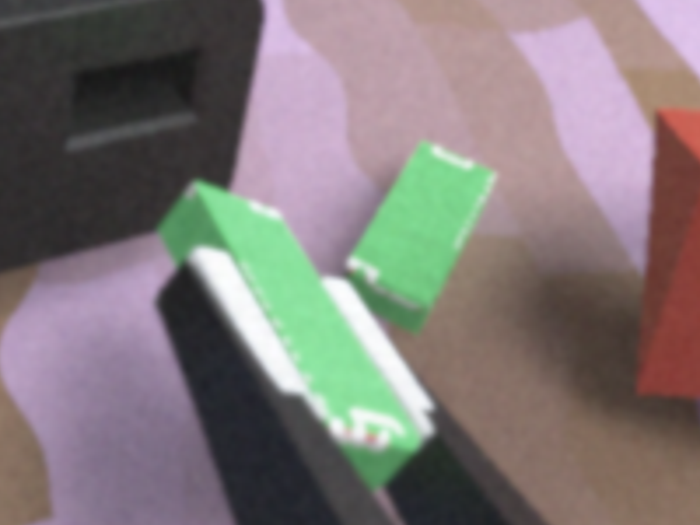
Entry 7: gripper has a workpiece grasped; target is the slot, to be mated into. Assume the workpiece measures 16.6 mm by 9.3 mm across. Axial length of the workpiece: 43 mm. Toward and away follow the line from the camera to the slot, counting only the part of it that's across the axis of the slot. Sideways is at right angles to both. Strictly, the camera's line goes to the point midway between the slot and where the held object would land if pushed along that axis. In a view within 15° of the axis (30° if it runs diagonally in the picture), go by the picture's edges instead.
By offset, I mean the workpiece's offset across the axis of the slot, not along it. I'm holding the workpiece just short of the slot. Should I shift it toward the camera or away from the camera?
I should shift it toward the camera.
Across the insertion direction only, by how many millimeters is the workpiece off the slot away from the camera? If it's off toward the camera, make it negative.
+7.4 mm
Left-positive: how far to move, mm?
1.0 mm
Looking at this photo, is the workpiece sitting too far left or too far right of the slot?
It's sitting too far right.
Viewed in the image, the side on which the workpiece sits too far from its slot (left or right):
Right
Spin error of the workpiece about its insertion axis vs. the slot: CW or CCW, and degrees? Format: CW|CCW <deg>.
CW 32.8
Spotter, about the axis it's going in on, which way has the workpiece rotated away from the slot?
Clockwise
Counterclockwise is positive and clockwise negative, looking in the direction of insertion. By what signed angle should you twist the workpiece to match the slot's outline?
+32.8°
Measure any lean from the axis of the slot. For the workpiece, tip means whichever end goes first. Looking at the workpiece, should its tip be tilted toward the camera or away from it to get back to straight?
toward
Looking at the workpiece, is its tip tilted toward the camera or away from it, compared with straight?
away
